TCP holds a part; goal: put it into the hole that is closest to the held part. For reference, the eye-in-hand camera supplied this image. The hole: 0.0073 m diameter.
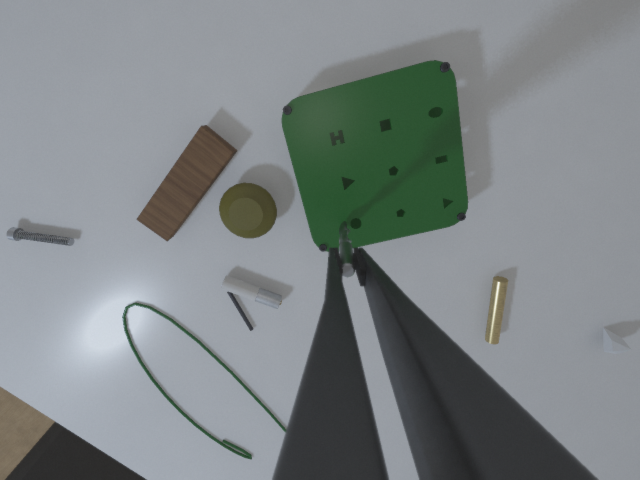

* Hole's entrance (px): (355, 223)
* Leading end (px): (344, 226)
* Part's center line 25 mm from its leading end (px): (345, 240)
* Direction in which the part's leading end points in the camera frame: [0.08, -0.32, 0.94]
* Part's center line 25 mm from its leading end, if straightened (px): (347, 240)
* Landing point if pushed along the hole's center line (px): (343, 224)

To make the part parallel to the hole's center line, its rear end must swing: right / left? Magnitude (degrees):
3° right

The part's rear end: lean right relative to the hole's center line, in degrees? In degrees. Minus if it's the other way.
-3
